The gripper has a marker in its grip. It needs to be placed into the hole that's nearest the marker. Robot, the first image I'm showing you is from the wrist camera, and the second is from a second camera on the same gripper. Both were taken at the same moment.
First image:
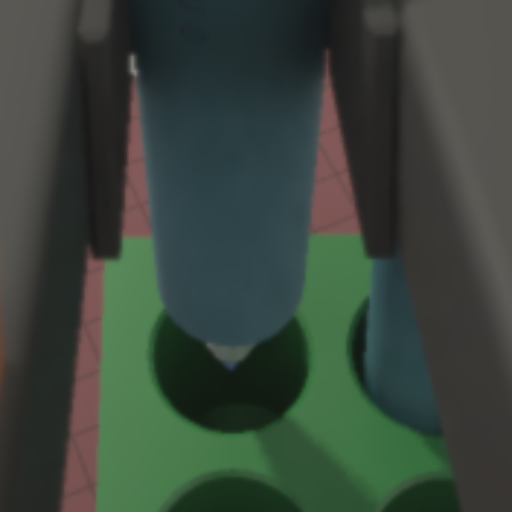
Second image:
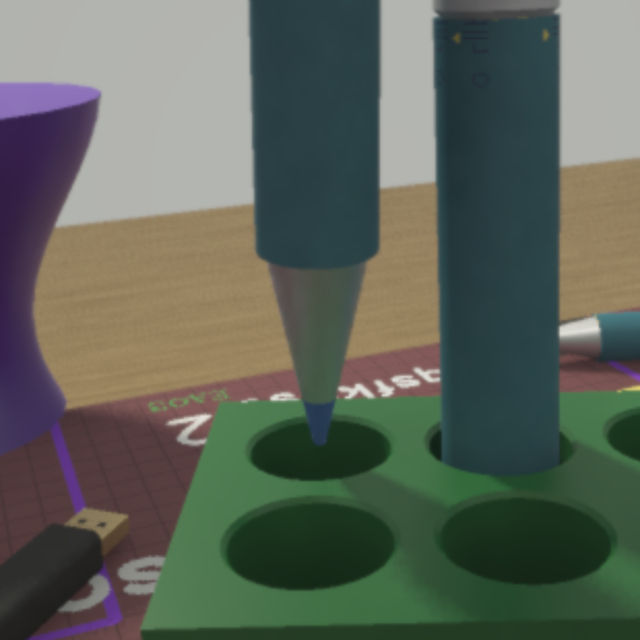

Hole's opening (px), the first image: (230, 353)
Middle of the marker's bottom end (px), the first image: (230, 362)
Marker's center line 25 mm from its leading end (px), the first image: (230, 282)
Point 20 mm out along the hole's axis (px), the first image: (223, 279)
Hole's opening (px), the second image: (320, 445)
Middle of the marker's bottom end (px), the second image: (319, 442)
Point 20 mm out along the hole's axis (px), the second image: (314, 302)
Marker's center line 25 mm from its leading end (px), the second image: (317, 264)
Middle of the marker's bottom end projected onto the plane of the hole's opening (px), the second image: (319, 450)
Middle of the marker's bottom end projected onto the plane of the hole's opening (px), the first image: (230, 366)
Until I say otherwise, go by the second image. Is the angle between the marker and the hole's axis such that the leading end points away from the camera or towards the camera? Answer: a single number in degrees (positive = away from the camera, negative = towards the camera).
4
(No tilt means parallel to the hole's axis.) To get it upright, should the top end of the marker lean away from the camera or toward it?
away
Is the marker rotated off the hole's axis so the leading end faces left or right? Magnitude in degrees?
2 degrees left
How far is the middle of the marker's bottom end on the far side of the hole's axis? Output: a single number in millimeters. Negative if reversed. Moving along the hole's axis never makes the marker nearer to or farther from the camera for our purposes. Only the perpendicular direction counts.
-1.6
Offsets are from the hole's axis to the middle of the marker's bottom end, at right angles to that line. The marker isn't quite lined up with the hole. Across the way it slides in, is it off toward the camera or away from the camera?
toward
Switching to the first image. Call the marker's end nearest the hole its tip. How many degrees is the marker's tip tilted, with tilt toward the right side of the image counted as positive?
-2°
